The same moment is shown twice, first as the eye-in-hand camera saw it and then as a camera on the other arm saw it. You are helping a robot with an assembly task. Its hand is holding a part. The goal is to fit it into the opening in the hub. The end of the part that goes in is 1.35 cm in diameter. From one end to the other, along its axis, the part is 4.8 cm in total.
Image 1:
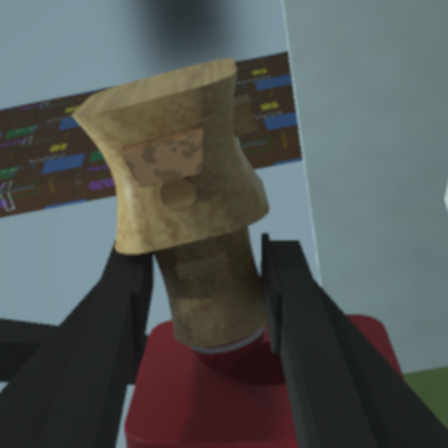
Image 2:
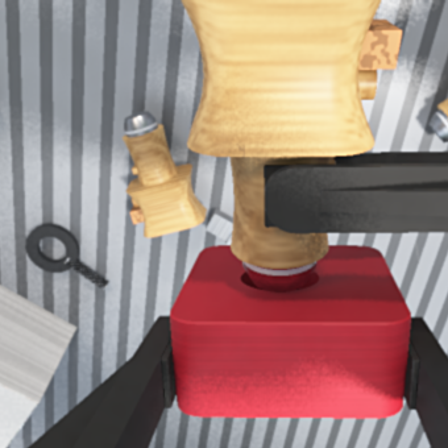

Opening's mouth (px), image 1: (264, 362)
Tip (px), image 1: (232, 354)
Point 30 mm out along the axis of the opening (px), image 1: (259, 198)
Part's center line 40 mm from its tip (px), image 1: (171, 133)
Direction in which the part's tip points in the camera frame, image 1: [0.25, 0.90, 0.35]
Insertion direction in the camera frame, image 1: [0.06, 0.93, 0.36]
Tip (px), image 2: (279, 277)
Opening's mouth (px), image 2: (280, 277)
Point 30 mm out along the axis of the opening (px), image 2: (279, 114)
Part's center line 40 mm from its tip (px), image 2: (280, 41)
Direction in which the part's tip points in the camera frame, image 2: [0.00, 0.83, 0.56]
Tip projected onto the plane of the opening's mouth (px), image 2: (279, 287)
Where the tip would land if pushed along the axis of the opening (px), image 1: (233, 363)
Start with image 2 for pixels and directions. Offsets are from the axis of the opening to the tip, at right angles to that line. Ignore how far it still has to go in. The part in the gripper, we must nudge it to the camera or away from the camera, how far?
Away from the camera, 5.6 mm.
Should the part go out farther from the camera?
Yes
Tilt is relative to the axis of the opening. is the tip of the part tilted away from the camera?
yes
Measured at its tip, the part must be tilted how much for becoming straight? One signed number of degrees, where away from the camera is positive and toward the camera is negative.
-11°
